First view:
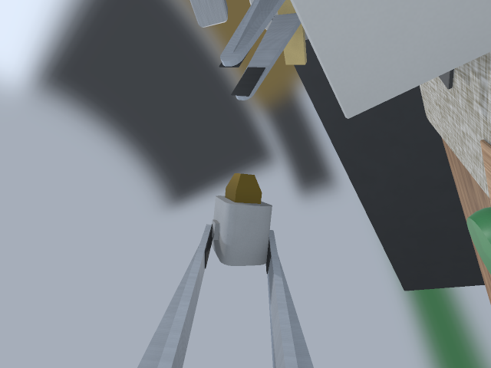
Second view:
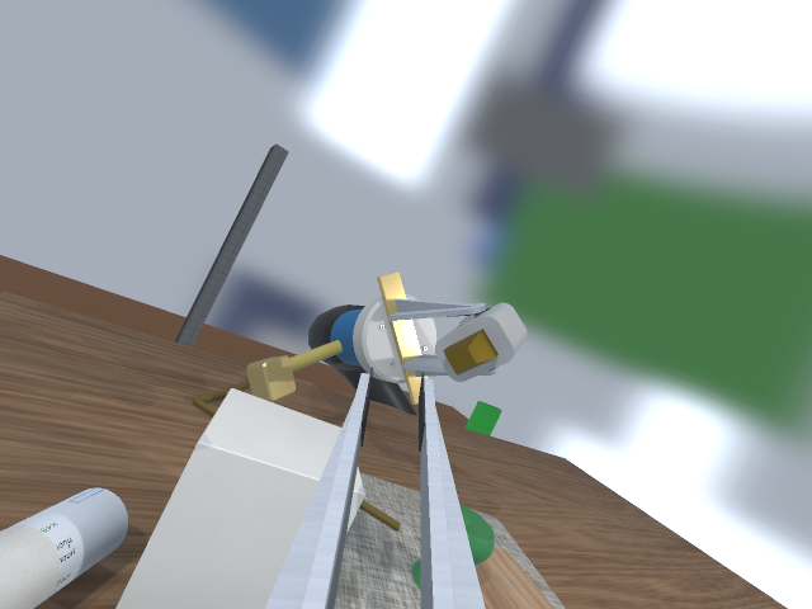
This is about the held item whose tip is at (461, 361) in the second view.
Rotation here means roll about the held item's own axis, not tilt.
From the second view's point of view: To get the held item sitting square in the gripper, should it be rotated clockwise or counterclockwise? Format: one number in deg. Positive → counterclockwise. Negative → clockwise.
-18
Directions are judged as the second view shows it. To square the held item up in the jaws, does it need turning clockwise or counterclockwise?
Clockwise
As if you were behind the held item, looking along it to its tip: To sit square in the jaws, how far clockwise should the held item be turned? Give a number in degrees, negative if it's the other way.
-18
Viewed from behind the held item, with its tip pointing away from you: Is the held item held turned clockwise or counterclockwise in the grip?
Clockwise
